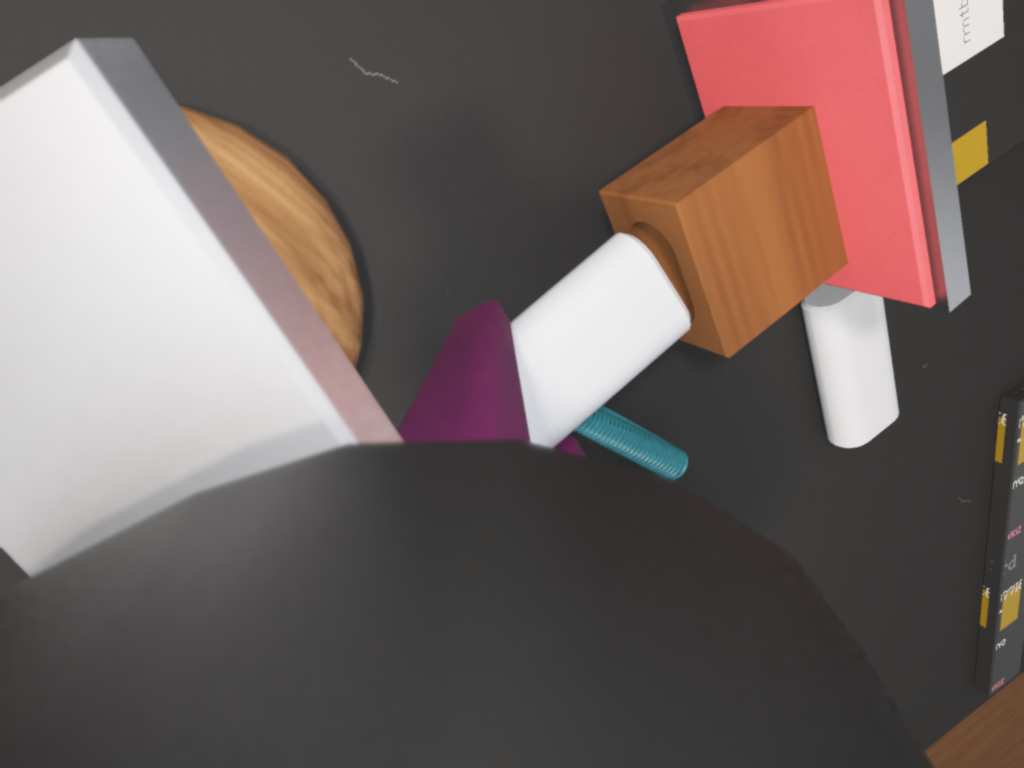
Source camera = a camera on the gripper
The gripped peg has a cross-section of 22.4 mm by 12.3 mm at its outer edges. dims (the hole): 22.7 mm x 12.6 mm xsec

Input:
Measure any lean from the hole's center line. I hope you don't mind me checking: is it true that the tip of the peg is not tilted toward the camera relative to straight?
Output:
No

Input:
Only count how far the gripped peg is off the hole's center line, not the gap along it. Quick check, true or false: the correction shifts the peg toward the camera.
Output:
False

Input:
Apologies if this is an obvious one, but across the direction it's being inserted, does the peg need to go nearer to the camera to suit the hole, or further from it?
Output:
further

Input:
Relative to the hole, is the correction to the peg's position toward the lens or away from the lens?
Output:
Away from the lens

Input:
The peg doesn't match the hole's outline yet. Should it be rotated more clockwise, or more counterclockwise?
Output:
It should be rotated more clockwise.

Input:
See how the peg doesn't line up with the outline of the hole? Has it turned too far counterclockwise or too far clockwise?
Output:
counterclockwise

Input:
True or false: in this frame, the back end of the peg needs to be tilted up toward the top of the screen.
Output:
True
